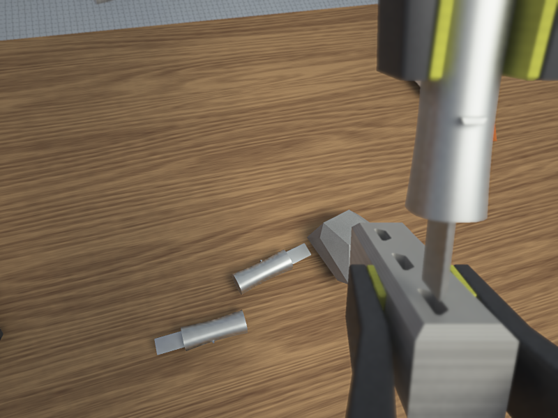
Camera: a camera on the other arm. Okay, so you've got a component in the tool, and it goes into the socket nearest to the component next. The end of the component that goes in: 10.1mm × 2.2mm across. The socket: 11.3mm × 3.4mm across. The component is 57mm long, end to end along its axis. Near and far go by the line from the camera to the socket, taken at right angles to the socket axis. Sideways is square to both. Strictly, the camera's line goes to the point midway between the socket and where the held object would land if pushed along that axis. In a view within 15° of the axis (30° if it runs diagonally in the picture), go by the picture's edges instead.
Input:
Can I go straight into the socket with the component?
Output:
Yes. It's lined up and straight, so push it straight in.
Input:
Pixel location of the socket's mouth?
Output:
(433, 301)
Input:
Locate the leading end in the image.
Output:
(435, 290)
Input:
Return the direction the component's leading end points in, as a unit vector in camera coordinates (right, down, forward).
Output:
[0.00, 0.96, 0.27]
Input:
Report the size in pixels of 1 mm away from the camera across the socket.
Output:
2.2
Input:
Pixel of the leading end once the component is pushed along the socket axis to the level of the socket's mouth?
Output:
(433, 301)
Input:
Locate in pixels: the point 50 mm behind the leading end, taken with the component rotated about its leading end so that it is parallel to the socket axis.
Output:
(465, 25)
